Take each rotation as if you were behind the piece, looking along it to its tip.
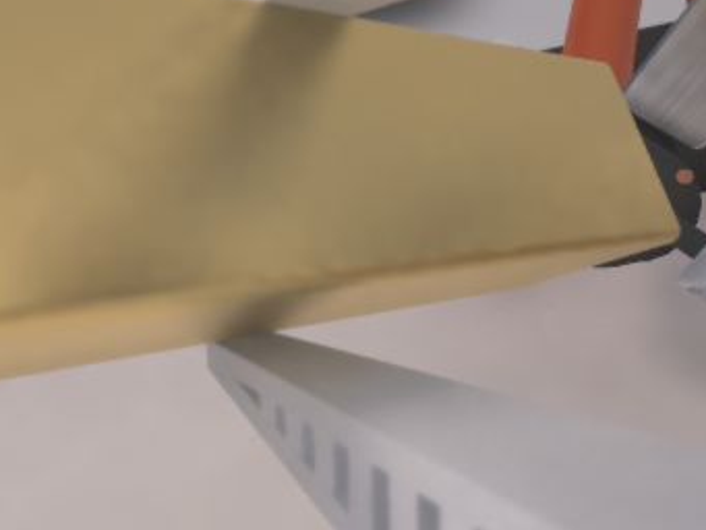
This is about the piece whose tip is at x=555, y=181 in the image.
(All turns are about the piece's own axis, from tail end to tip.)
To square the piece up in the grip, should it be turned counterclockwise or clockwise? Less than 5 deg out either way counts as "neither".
Clockwise
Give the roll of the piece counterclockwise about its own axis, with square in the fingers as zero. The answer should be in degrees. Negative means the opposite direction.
21
